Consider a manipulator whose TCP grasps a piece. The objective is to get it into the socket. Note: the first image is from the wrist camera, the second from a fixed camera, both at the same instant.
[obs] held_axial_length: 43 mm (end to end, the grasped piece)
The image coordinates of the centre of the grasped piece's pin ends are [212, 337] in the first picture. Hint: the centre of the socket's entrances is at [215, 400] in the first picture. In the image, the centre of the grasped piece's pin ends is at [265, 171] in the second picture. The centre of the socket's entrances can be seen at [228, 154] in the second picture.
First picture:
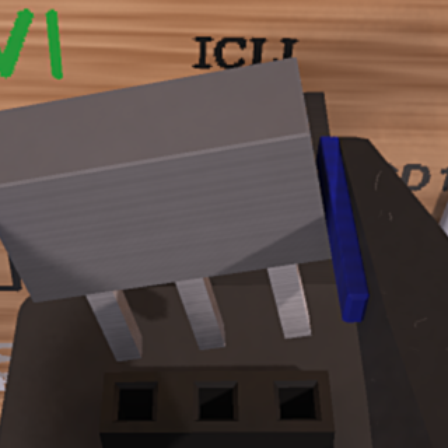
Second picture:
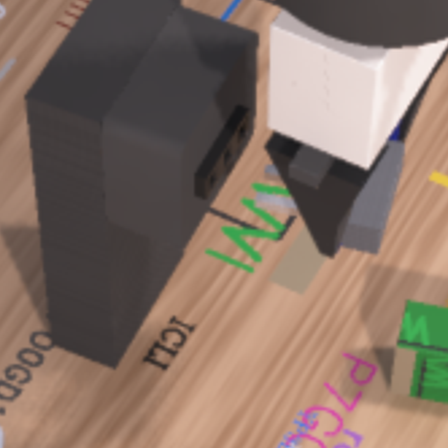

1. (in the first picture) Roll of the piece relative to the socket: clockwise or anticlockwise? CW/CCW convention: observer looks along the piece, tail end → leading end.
anticlockwise
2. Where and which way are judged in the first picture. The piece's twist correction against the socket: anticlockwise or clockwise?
The twist correction is clockwise.
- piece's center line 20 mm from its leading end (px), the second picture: [324, 184]
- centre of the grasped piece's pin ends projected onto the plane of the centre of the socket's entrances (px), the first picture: [214, 388]
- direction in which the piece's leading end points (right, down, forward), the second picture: [-0.97, -0.23, 0.08]
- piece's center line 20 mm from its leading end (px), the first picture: [181, 248]
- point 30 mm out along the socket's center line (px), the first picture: [209, 274]
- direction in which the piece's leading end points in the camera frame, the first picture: [0.23, 0.72, 0.66]
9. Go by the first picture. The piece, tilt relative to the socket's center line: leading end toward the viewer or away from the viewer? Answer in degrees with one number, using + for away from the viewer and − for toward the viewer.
0
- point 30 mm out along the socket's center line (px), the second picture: [312, 184]
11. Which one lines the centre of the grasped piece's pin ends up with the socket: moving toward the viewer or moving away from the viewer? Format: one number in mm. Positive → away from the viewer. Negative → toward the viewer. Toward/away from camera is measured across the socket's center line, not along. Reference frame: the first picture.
-2
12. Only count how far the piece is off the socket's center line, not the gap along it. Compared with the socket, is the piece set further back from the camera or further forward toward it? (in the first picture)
Further back
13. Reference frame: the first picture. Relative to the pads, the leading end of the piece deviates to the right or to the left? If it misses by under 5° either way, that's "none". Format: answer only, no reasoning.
right
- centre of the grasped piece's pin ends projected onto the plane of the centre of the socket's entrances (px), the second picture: [228, 158]
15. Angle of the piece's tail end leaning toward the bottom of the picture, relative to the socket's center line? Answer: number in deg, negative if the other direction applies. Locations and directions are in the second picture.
-8
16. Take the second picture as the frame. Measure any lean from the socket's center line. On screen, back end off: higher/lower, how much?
Higher, 8°
